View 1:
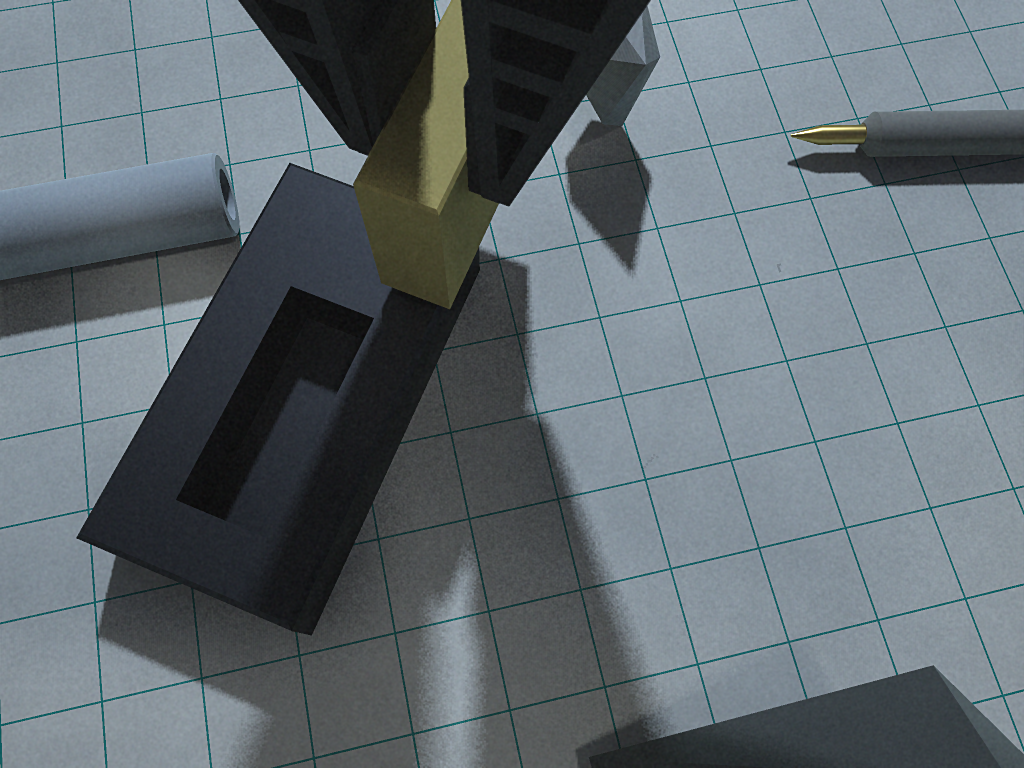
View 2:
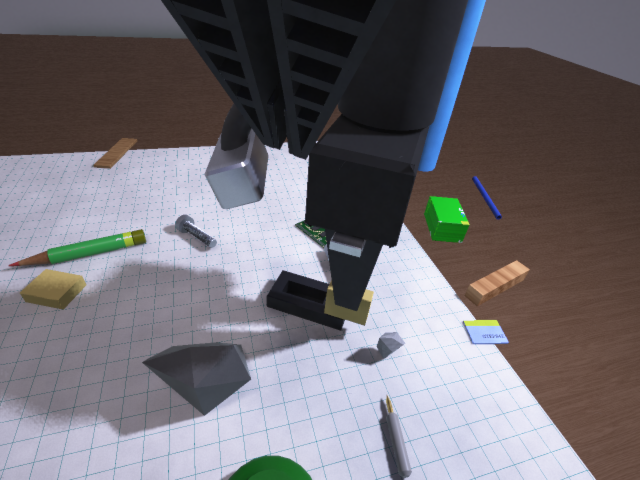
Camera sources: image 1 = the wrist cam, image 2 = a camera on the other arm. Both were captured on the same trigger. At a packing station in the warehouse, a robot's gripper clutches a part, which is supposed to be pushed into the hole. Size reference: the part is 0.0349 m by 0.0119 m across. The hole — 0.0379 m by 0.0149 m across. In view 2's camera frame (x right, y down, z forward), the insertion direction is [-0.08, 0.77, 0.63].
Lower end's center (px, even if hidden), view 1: [458, 208]
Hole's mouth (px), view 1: [278, 405]
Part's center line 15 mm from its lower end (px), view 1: [454, 156]
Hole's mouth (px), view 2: [305, 291]
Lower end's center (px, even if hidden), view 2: [346, 314]
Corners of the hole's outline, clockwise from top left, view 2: [288, 280], [327, 292], [322, 304], [281, 291]
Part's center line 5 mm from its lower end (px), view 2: [346, 310]
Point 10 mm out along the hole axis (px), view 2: [305, 283]
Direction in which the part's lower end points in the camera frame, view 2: [-0.08, 0.77, 0.63]
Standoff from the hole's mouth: 2.7 mm
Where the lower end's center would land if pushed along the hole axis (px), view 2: [345, 316]
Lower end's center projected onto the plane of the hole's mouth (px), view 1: [459, 216]
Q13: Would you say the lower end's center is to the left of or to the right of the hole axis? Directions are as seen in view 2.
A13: Right
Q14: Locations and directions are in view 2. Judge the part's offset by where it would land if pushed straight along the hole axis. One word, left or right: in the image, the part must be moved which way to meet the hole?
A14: left
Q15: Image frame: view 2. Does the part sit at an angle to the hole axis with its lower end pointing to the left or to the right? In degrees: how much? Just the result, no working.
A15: 0°
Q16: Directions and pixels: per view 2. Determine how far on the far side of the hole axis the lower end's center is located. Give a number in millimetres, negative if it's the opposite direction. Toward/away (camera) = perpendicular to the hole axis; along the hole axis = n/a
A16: -21.4
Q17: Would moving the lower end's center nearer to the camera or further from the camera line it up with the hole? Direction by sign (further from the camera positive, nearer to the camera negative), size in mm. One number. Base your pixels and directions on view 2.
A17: 21.4
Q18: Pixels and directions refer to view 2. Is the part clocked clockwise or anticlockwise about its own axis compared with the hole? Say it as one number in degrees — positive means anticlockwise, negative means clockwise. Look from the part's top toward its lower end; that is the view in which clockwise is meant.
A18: 0
